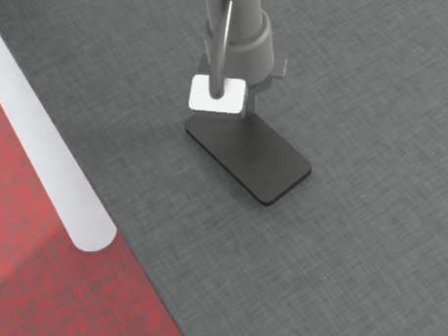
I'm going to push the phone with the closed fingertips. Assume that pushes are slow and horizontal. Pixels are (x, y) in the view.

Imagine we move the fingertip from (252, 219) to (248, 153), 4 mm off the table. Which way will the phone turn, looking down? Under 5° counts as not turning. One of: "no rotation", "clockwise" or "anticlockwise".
anticlockwise
